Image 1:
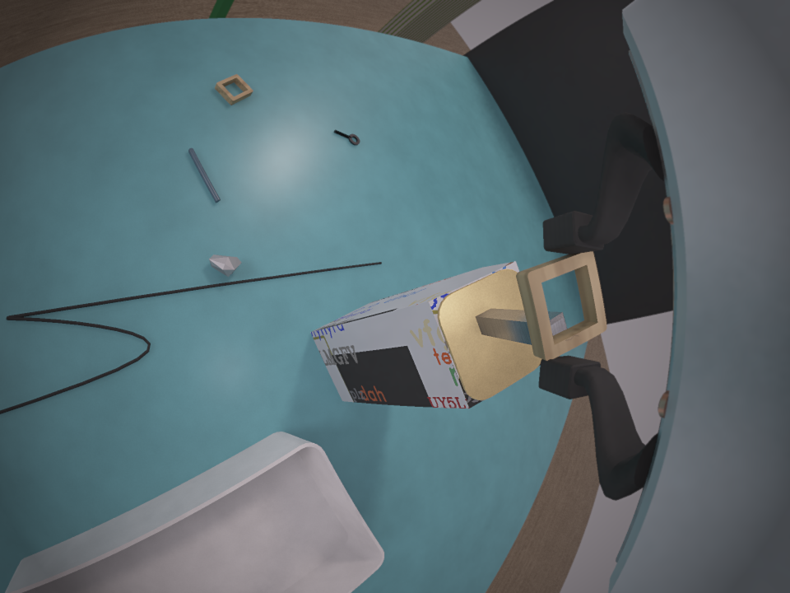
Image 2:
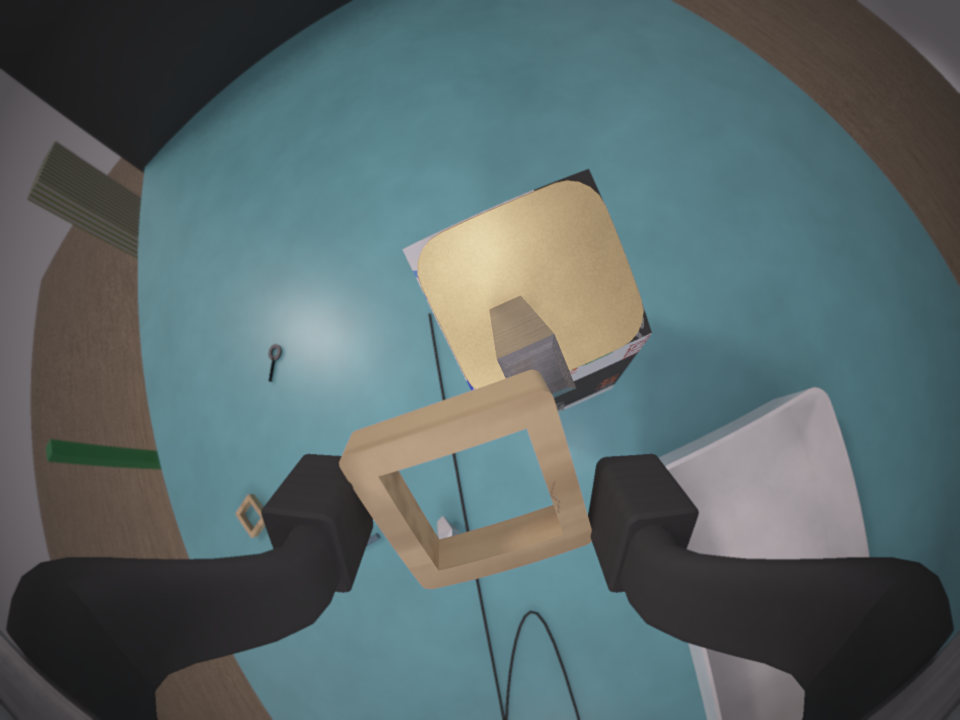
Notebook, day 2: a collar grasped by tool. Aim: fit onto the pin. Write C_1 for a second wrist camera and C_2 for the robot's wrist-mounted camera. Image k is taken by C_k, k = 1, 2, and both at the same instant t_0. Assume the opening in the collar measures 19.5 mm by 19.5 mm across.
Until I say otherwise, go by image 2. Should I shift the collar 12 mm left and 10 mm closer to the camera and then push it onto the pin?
No. That move goes the wrong way. Swing the collar's back end 3° left and 4° closer to the camera, pivoting on its leading end. Roll it 5° counterclockwise, as seen from its back end. Move the collar 12 mm right and 10 mm closer to the camera. Then push it straight on.

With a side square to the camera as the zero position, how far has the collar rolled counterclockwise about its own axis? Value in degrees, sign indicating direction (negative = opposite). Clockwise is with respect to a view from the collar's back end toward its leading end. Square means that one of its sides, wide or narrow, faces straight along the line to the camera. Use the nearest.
+16

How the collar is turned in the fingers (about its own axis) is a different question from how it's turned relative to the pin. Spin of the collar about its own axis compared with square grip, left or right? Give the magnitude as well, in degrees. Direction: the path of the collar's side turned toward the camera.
Left, 20°
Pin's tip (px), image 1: [559, 330]
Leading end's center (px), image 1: [558, 302]
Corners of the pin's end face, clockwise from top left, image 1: [550, 326], [563, 317], [568, 335], [555, 344]
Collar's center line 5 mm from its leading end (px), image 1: [568, 303]
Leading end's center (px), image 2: [474, 479]
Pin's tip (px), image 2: [538, 376]
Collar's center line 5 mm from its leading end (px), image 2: [476, 501]
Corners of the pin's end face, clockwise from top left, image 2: [508, 366], [551, 347], [567, 387], [526, 405]
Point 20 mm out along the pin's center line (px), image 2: [562, 429]
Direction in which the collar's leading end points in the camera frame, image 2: [-0.06, -0.34, 0.94]
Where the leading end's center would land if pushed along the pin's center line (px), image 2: [475, 442]
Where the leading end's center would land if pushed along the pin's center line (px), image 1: [536, 302]
